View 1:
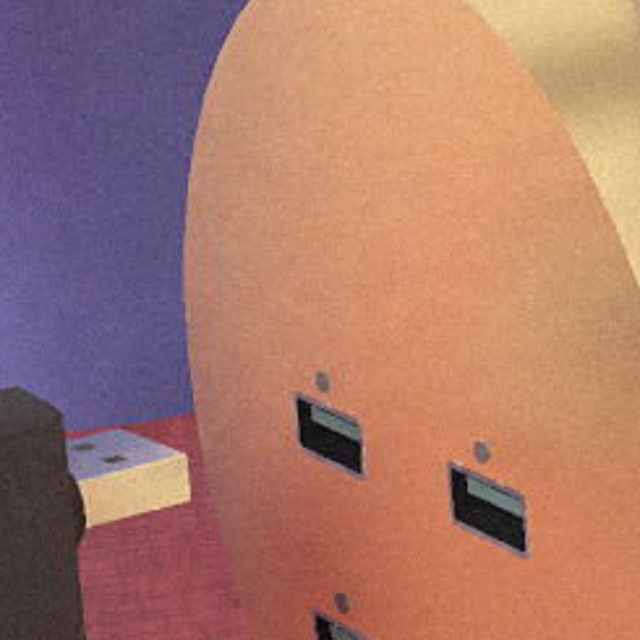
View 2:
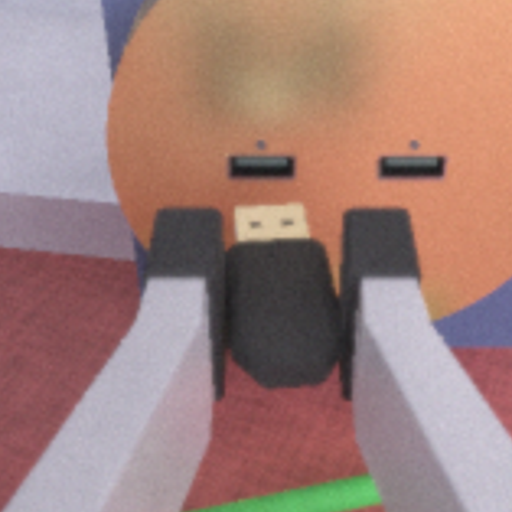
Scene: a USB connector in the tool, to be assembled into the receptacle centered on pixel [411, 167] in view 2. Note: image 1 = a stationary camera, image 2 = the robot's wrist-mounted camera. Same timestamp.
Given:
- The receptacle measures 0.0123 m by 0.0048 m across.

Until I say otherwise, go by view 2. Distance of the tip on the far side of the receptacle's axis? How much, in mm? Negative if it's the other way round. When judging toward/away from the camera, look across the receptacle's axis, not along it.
-5

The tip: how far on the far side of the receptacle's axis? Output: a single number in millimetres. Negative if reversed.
-5

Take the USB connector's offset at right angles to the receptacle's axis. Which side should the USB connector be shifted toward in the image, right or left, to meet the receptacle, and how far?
Right, 27 mm

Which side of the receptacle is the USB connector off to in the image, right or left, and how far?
Left, 27 mm

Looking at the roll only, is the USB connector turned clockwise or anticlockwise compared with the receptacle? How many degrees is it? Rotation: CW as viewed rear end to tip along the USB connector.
0°
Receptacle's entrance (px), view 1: (487, 509)
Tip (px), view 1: (155, 463)
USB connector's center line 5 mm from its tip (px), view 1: (108, 476)
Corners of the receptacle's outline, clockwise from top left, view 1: (450, 466), (522, 499), (526, 553), (454, 518)
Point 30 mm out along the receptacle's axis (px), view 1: (173, 584)
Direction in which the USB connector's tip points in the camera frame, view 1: [0.87, -0.19, 0.46]
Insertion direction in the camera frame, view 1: [0.91, -0.18, 0.38]
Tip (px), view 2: (268, 215)
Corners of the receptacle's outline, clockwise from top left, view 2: (380, 156), (445, 156), (442, 178), (379, 178)
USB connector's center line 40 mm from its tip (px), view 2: (292, 375)
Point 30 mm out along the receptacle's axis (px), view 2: (432, 262)
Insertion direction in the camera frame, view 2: [0.00, -0.63, 0.77]
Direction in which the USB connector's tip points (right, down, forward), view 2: [-0.10, -0.63, 0.77]
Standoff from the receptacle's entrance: 18 mm
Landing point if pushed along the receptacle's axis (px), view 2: (269, 160)
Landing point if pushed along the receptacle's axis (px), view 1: (336, 423)

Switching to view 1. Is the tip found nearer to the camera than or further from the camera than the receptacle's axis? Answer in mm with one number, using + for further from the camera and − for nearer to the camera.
25
